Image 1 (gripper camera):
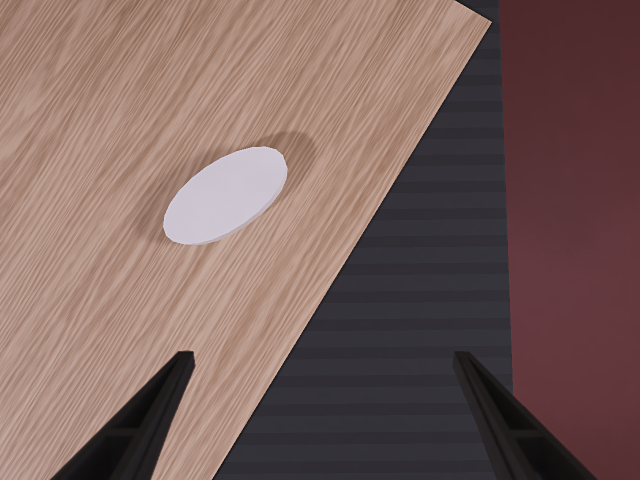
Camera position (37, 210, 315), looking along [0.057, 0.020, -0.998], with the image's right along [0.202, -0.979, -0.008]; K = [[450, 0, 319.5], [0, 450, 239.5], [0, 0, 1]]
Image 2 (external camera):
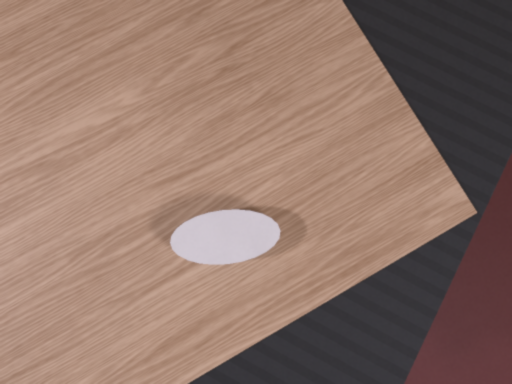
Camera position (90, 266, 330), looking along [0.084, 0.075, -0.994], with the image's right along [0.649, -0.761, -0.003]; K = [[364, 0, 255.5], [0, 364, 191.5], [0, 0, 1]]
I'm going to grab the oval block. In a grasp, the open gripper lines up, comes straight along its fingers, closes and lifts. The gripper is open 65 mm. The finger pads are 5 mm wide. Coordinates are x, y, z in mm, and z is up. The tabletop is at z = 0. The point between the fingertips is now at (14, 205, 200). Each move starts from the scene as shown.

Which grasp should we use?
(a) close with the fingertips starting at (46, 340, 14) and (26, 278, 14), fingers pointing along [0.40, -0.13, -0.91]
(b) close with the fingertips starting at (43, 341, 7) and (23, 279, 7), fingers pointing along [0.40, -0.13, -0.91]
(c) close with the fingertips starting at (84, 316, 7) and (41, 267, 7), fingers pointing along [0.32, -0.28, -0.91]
(c)

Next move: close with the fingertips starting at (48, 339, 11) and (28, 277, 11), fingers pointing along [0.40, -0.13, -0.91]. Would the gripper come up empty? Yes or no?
Yes

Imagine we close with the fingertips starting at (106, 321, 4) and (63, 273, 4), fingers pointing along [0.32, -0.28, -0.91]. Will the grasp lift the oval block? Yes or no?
No

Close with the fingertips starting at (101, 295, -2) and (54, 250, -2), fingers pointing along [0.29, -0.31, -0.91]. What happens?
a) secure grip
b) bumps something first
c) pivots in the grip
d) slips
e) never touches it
b

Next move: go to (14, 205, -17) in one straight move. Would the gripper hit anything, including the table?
Yes.

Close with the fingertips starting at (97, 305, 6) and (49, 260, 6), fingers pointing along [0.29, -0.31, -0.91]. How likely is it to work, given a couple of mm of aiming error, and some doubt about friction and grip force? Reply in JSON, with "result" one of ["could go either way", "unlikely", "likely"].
{"result": "likely"}
